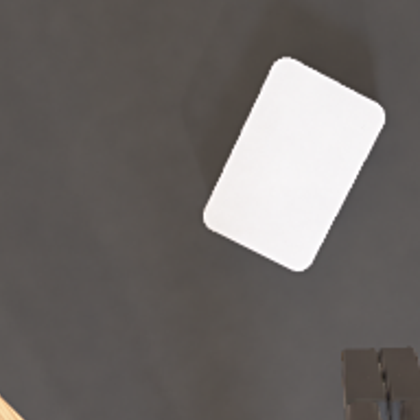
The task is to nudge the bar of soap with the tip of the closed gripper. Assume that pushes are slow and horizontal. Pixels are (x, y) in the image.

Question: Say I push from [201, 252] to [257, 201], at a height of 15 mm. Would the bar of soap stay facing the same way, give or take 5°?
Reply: Yes.
